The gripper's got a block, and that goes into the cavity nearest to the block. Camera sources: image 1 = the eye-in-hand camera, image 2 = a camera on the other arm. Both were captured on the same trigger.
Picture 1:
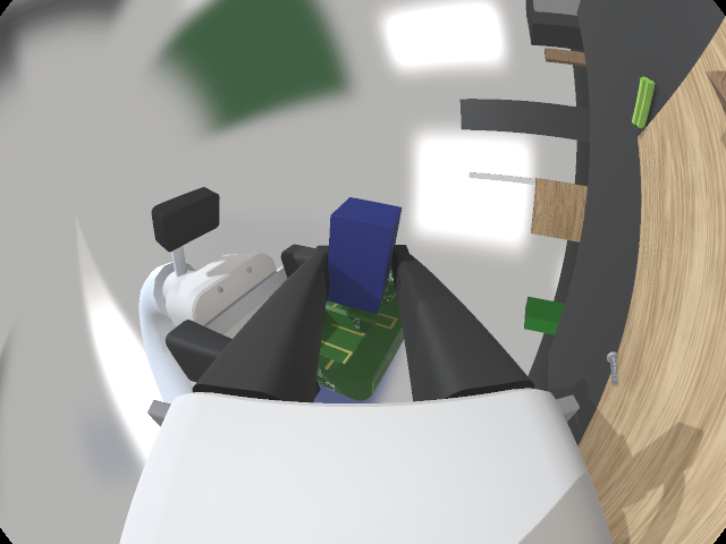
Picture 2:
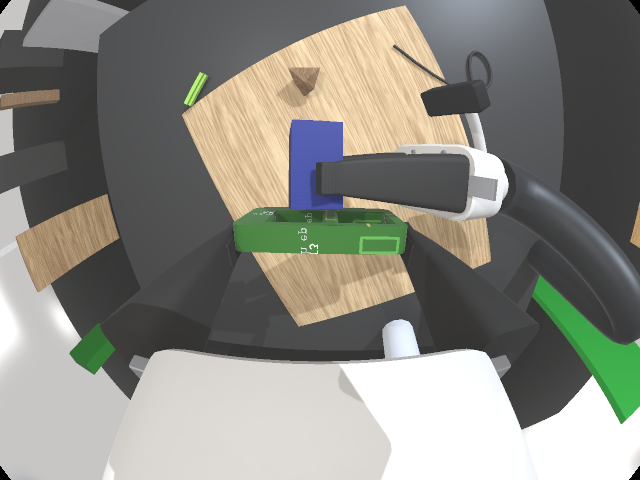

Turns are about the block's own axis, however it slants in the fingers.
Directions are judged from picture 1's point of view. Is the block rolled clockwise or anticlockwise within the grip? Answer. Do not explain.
Clockwise

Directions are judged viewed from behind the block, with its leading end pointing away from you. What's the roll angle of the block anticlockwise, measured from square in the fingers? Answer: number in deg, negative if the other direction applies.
-16

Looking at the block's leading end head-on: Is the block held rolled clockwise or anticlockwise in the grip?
Anticlockwise
